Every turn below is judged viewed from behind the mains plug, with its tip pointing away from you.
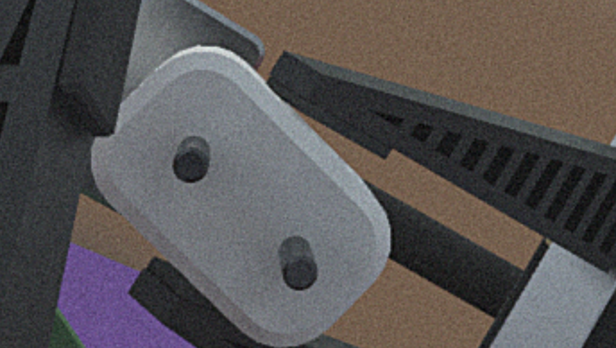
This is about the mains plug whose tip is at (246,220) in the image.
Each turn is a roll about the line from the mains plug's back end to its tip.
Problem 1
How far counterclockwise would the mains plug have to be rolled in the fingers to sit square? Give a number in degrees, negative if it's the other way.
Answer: -13
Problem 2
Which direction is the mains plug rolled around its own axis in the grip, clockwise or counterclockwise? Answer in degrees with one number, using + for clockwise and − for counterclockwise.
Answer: -13
